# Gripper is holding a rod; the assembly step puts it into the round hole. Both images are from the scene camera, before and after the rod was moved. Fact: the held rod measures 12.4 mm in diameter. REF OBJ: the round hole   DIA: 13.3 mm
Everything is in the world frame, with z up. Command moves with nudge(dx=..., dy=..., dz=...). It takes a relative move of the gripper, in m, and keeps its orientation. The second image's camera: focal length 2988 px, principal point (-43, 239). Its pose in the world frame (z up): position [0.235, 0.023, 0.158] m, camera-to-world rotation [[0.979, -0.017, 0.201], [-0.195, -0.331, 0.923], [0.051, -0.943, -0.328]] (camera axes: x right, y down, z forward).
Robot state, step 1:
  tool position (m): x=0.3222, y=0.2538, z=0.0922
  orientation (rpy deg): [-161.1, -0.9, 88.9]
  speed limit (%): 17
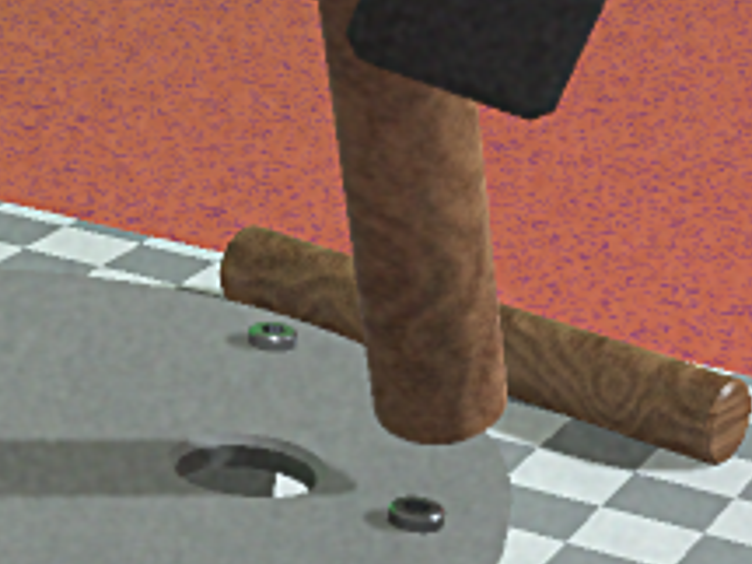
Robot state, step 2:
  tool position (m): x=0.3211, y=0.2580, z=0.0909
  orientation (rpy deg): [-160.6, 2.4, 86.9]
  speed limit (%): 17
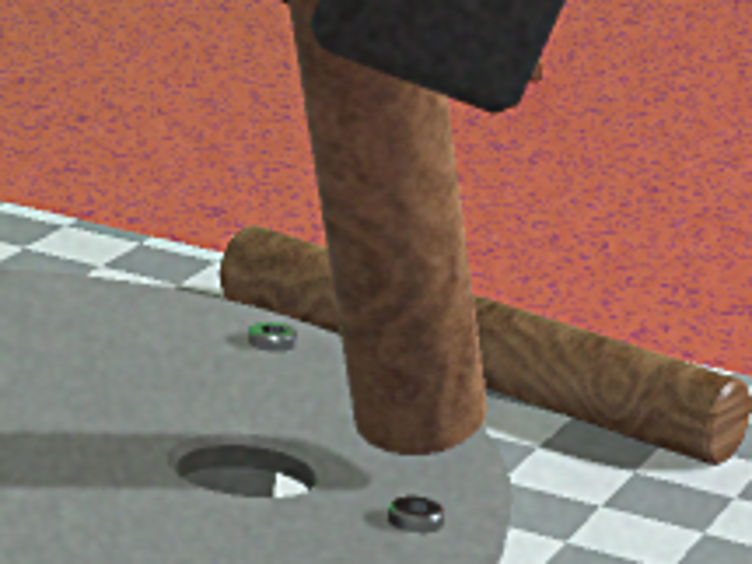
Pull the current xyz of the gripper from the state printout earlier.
x=0.3211, y=0.2580, z=0.0909
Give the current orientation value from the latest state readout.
[-160.6, 2.4, 86.9]
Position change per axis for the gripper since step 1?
x=-0.0011, y=0.0042, z=-0.0013
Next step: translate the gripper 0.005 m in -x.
nudge(dx=-0.0050, dy=0.0000, dz=0.0000)
